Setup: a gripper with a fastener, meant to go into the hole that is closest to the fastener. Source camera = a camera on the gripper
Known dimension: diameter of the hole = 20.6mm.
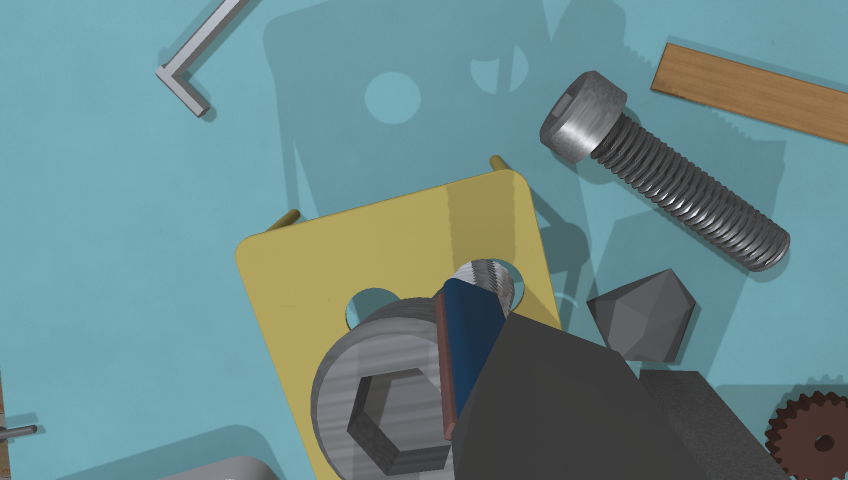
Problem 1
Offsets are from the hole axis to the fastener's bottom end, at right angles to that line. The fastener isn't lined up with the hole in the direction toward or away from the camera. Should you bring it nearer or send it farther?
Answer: Farther
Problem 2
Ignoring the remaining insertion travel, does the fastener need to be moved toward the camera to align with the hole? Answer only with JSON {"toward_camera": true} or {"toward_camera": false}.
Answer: {"toward_camera": false}
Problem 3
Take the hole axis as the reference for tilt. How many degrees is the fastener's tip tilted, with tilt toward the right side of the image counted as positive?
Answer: 8.7°
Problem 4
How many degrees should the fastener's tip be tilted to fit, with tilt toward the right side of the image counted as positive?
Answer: -8.7°
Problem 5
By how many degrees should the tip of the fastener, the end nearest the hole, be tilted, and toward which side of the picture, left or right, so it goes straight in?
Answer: 8.7° to the left
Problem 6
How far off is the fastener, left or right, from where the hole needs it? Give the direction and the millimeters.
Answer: 2.7 mm left
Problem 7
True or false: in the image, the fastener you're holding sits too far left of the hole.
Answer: True
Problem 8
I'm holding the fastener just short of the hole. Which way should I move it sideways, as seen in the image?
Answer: Right.
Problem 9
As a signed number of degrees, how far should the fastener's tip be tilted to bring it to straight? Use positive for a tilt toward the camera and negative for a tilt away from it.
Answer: +10.3°
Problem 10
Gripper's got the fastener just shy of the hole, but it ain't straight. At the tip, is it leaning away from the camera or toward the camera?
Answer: Away
